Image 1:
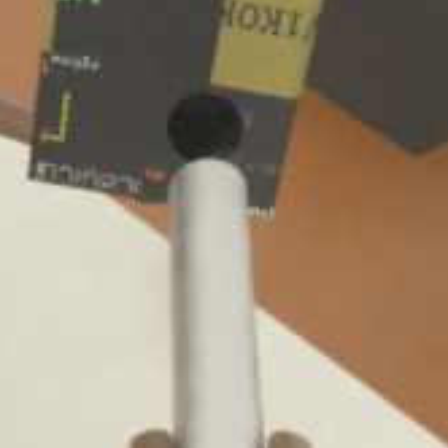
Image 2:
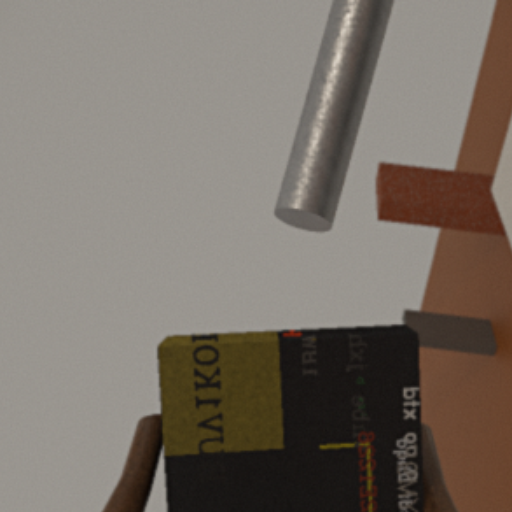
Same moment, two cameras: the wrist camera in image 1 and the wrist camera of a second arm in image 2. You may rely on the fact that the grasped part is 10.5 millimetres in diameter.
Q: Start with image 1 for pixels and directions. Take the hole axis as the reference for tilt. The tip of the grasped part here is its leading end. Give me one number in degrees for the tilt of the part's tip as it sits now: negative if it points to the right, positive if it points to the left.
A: +3°
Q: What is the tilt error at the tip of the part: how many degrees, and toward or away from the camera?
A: 20° toward the camera
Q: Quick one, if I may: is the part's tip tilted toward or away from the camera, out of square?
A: Toward
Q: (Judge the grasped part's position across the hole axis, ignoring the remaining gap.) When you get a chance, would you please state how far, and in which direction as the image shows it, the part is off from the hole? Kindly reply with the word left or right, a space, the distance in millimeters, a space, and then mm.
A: right 0.8 mm
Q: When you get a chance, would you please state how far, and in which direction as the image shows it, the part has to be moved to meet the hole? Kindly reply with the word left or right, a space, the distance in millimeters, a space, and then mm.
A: left 0.8 mm
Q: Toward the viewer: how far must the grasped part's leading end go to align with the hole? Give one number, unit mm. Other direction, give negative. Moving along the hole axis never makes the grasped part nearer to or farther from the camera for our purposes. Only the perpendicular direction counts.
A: 2.0
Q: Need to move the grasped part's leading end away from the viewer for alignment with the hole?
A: No
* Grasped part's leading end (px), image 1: [207, 189]
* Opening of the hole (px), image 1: [205, 128]
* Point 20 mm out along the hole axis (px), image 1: [202, 177]
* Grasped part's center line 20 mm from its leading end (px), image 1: [212, 295]
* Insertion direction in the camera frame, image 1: [0.03, -0.53, 0.84]
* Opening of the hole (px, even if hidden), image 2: [298, 332]
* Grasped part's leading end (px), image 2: [302, 220]
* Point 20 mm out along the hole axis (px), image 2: [292, 216]
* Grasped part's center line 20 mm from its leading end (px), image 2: [332, 111]
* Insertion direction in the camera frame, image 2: [0.05, 0.99, 0.09]
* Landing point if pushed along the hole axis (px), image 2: [307, 332]
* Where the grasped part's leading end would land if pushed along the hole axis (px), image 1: [209, 142]
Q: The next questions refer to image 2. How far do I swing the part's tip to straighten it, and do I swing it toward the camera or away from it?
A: 9°, away from the camera
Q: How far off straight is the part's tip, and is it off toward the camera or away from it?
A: 9°, toward the camera
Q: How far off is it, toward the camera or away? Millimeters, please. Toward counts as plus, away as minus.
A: -1.4 mm
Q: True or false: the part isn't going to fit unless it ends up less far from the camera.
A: True
